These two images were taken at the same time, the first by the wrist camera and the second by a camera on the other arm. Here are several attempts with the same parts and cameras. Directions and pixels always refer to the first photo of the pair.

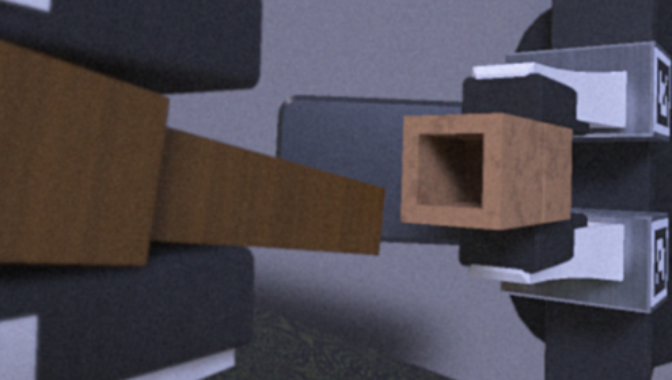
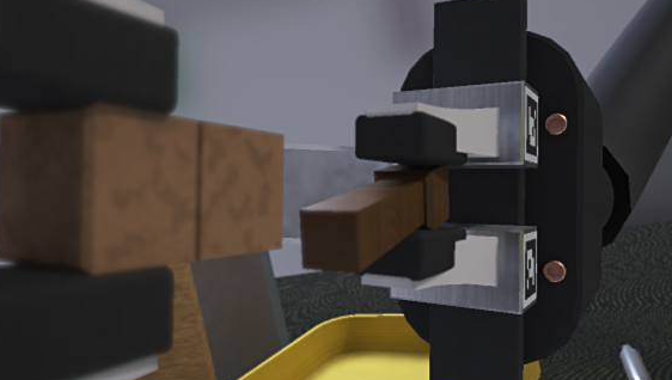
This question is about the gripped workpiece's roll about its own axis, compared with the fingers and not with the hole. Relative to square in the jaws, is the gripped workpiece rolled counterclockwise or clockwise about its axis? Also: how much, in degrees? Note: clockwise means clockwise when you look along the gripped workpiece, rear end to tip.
0 degrees
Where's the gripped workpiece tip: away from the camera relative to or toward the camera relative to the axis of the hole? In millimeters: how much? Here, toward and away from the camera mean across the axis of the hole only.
away, 8.8 mm
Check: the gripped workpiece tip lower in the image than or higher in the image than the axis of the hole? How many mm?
lower, 5.4 mm
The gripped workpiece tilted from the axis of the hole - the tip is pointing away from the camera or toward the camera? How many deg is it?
away, 7 degrees
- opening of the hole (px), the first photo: (449,170)
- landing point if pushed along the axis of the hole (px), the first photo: (388,216)

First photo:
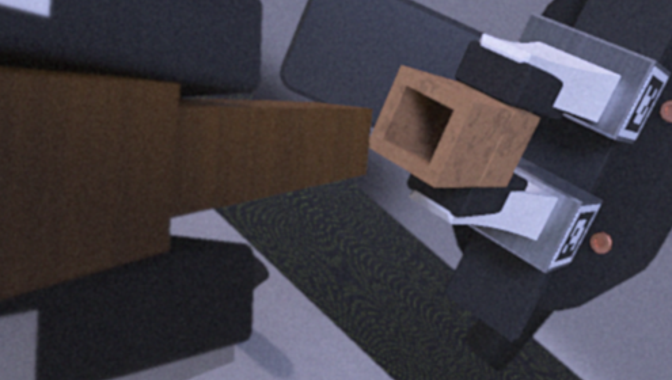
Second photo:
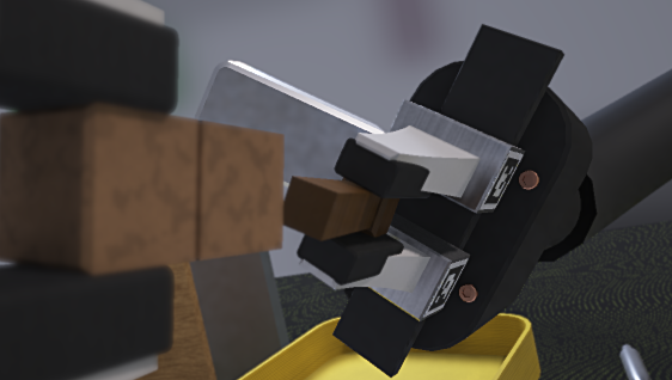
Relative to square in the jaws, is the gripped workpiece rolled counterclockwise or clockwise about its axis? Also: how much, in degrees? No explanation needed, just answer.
clockwise, 7 degrees
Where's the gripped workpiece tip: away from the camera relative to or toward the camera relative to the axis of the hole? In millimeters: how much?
toward, 0.8 mm
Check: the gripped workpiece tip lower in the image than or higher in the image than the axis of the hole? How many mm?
lower, 2.8 mm
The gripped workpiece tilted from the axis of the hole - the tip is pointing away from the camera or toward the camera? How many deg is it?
away, 12 degrees
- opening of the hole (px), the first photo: (417,125)
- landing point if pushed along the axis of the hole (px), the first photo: (419,145)
